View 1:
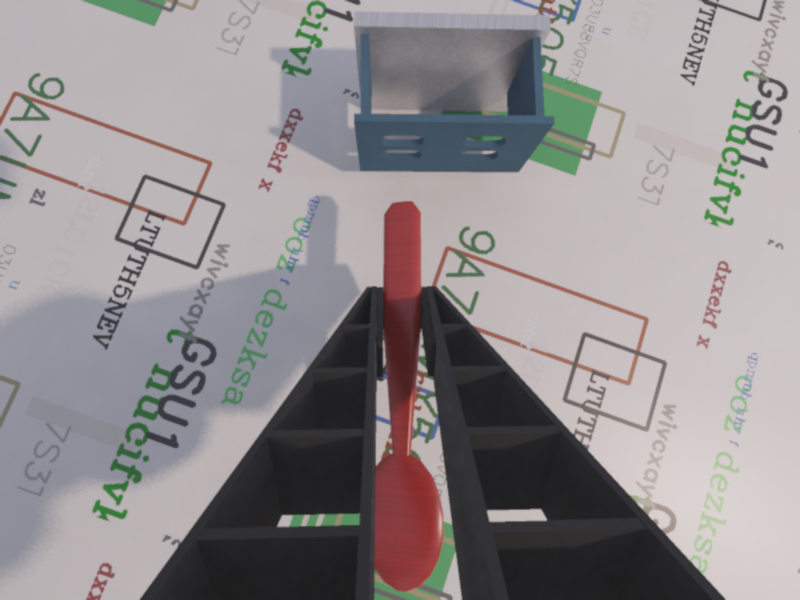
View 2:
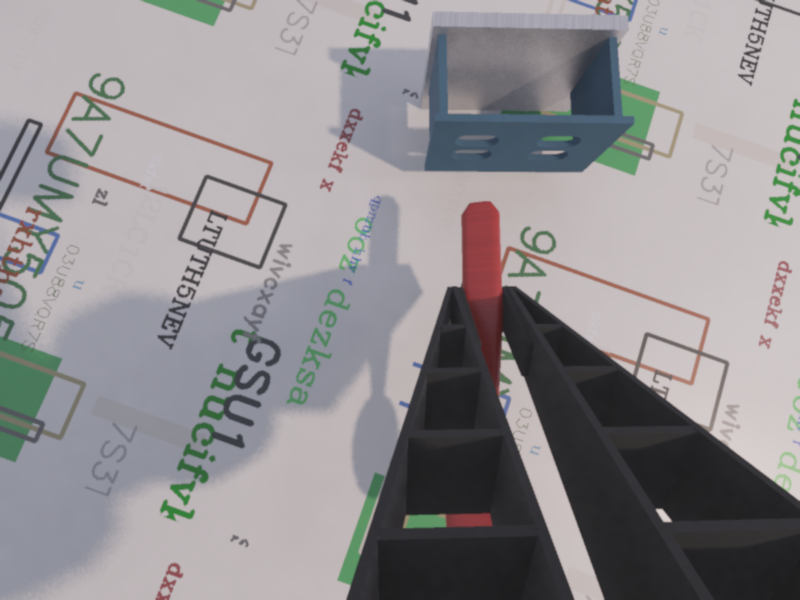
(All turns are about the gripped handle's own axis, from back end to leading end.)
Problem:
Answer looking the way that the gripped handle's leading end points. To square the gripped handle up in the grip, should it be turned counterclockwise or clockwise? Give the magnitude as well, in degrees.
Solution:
clockwise, 21°
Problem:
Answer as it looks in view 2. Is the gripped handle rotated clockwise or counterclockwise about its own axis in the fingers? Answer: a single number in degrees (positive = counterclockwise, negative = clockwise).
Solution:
+21
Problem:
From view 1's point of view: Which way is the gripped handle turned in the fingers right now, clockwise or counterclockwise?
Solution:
counterclockwise
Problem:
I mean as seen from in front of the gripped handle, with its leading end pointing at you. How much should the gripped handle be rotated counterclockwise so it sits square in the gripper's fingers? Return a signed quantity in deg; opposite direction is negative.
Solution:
+21
